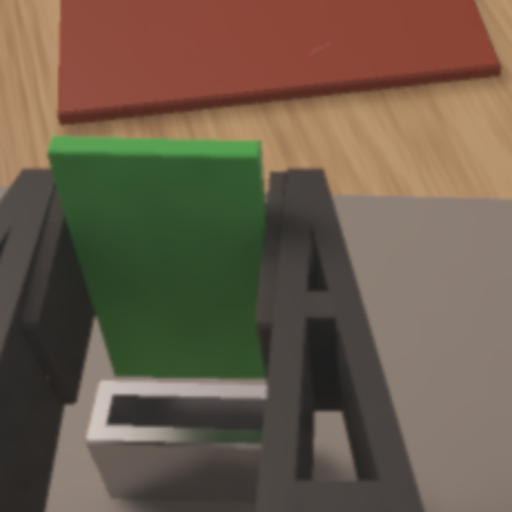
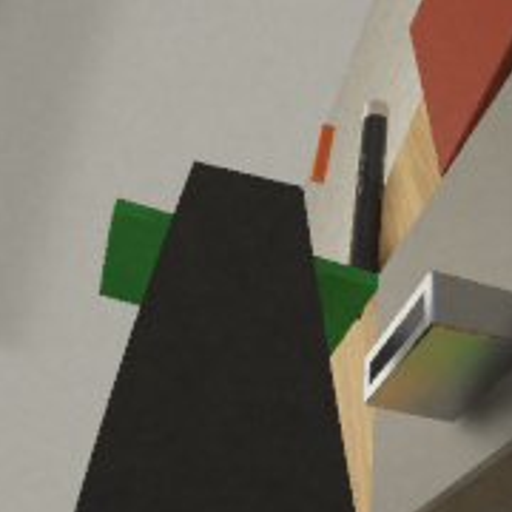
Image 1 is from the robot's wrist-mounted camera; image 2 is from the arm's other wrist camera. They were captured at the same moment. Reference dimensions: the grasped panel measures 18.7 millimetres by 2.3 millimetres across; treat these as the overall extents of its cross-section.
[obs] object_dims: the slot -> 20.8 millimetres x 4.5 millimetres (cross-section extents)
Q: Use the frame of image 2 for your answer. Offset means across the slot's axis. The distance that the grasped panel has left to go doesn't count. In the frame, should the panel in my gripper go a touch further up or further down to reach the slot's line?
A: down
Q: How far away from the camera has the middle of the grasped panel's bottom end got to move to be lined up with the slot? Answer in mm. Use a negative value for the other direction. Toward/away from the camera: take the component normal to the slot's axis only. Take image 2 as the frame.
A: 0
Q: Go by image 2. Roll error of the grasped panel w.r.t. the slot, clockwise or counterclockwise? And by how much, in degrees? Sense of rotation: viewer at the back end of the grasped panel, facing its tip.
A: counterclockwise, 1°
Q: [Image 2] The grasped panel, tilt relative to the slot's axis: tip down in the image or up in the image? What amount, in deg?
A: down, 2°
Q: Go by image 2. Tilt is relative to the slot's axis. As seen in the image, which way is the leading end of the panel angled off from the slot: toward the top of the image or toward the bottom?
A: bottom
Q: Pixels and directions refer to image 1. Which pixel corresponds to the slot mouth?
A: (194, 412)
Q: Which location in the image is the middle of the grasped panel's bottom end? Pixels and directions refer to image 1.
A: (197, 371)
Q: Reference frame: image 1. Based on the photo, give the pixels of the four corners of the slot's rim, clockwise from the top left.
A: (112, 393), (282, 398), (279, 430), (104, 426)
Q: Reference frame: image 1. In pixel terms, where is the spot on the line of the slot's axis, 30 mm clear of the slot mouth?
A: (154, 254)
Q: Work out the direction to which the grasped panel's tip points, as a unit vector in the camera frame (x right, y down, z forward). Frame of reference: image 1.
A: [-0.03, 0.65, 0.76]
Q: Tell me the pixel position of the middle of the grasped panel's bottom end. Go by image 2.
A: (353, 318)
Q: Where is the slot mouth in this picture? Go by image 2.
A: (394, 342)
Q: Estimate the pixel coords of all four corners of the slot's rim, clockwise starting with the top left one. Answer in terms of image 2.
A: (424, 289), (425, 317), (368, 387), (369, 362)
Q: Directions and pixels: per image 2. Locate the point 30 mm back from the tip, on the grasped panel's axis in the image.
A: (144, 260)
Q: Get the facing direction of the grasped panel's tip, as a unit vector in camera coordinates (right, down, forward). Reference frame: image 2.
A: [0.93, 0.27, 0.26]
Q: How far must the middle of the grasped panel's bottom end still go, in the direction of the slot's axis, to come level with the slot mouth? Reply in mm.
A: 7 mm
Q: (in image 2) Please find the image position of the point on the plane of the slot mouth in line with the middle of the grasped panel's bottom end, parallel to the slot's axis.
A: (397, 329)
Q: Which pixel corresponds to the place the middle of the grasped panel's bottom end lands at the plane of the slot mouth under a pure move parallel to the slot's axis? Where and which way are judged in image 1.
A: (204, 401)
